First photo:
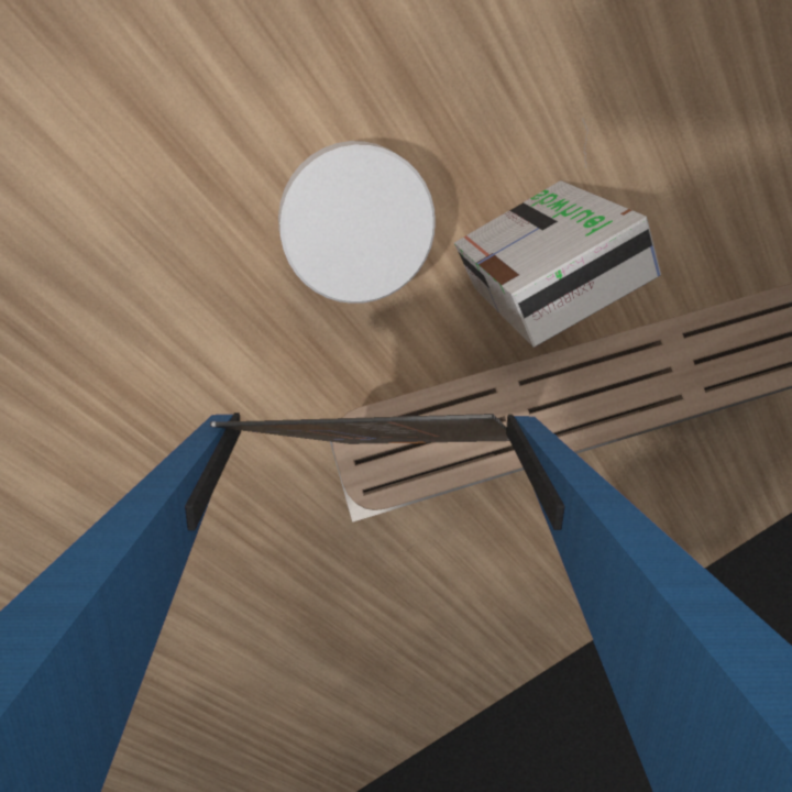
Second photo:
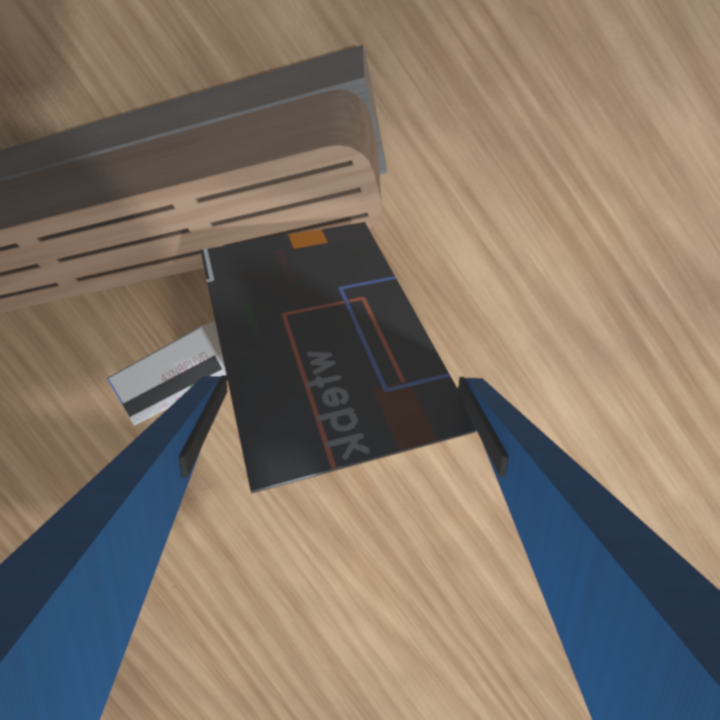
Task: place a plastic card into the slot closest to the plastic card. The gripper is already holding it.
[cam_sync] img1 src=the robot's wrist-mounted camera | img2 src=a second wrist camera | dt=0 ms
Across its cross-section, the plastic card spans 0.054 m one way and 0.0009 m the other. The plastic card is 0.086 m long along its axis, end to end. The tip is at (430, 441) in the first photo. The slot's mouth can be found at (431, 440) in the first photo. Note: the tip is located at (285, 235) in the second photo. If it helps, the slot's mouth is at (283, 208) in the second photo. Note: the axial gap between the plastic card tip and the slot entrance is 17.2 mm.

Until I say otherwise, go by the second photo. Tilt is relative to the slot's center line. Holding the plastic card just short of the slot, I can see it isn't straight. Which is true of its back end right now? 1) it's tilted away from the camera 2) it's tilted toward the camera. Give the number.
2
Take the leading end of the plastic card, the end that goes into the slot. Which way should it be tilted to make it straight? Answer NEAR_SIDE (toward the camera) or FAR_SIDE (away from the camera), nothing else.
NEAR_SIDE
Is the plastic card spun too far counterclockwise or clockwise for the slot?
Clockwise
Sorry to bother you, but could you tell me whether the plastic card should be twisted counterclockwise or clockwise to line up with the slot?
Counterclockwise
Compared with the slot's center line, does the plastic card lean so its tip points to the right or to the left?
left
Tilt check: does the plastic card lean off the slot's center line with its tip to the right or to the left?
left
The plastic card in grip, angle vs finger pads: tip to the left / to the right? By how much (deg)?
left, 17 degrees
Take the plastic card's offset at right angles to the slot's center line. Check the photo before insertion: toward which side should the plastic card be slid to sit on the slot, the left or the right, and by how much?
The left, 1.5 mm
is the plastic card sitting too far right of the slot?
yes
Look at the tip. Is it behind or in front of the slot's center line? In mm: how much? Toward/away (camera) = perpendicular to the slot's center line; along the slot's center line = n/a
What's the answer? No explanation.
in front, 2.7 mm
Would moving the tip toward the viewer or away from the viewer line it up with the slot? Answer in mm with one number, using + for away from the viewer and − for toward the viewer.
2.7
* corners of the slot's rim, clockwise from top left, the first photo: (355, 459), (503, 416), (505, 421), (357, 464)
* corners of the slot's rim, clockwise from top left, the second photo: (211, 223), (358, 188), (359, 192), (213, 227)
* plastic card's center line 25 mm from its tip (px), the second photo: (304, 285)
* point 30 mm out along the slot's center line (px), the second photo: (276, 268)
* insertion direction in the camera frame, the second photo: [-0.01, -0.80, 0.60]
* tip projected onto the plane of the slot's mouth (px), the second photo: (288, 202)
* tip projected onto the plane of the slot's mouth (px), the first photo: (425, 447)
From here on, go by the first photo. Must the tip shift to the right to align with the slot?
yes
